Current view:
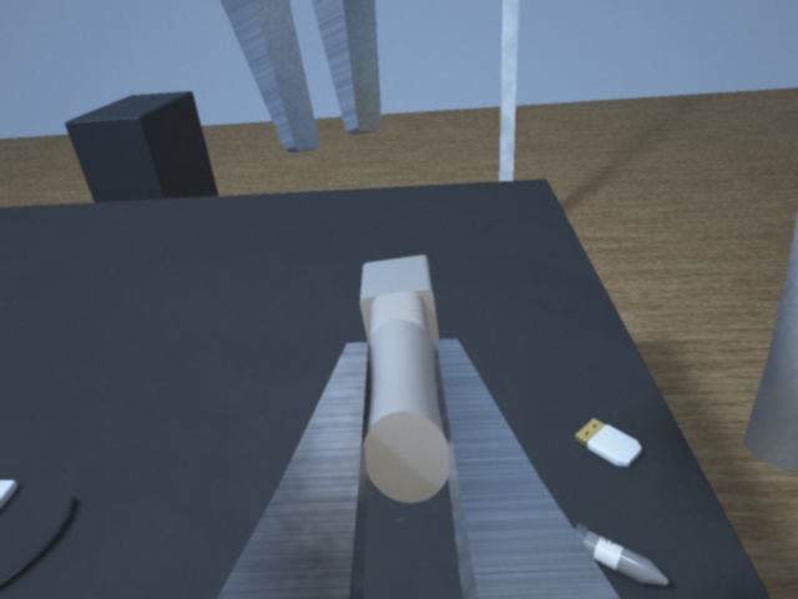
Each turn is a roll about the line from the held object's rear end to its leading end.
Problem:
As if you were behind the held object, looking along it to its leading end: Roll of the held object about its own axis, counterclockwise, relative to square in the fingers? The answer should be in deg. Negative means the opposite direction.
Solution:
6
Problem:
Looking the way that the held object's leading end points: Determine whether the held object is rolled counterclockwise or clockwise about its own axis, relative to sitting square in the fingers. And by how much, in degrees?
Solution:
counterclockwise, 6°
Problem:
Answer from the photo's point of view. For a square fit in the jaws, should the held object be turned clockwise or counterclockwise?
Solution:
clockwise
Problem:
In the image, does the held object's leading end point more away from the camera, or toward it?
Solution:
away
